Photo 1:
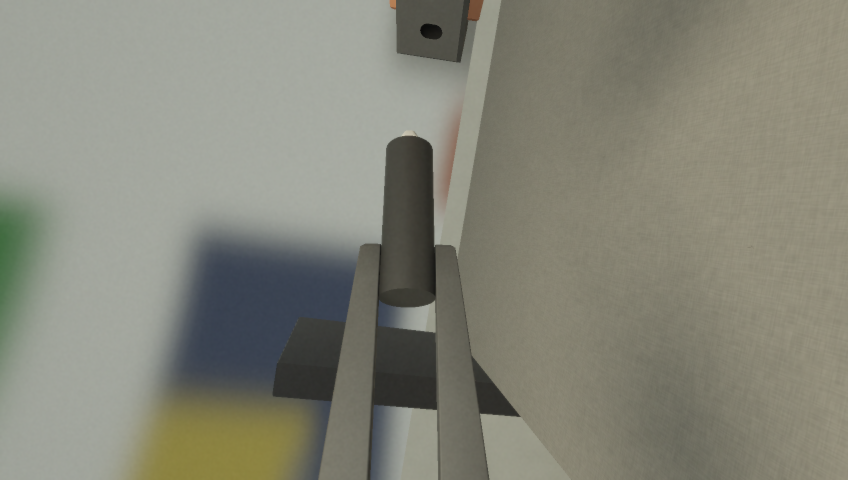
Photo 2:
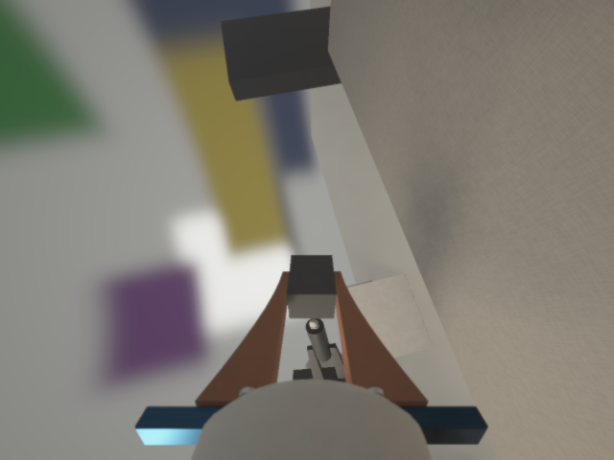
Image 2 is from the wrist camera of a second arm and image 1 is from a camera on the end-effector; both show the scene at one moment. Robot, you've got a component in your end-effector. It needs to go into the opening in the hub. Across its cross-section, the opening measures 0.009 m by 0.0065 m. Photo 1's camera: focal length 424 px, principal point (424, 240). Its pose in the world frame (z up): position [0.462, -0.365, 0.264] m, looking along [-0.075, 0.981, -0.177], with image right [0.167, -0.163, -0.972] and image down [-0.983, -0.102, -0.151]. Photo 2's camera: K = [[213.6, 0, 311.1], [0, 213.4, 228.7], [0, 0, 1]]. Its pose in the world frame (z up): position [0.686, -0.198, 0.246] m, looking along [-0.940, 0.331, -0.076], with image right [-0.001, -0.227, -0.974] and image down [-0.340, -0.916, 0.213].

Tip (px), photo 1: (409, 133)
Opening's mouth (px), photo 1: (431, 31)
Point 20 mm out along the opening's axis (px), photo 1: (422, 64)
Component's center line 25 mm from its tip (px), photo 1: (408, 189)
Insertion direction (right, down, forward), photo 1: [0.17, -0.86, 0.49]
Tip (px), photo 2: (313, 320)
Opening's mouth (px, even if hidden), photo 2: (312, 295)
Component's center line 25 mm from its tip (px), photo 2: (317, 335)
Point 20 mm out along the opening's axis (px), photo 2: (312, 311)
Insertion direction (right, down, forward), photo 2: [0.00, -0.80, -0.60]
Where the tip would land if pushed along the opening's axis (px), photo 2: (313, 285)
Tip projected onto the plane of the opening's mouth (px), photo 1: (431, 50)

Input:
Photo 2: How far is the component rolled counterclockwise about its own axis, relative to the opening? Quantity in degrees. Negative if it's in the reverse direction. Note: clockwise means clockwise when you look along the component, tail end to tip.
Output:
0

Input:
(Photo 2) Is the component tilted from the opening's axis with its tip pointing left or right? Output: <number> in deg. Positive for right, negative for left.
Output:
-10

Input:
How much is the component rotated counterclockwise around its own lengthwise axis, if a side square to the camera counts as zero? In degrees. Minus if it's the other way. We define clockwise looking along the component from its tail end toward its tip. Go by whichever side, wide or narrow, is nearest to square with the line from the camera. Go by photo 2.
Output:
17

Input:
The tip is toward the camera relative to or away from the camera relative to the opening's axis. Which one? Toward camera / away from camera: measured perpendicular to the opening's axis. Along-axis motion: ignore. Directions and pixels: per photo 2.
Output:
Away

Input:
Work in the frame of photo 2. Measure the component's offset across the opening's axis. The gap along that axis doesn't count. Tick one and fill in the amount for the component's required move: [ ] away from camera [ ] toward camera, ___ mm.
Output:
Toward camera, 8 mm

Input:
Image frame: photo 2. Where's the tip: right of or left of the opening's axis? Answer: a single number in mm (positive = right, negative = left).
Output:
0

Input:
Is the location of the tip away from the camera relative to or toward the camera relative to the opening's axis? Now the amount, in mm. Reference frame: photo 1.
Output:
Away, 8 mm

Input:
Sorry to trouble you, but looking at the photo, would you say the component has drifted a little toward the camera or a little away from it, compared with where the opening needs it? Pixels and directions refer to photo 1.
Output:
away
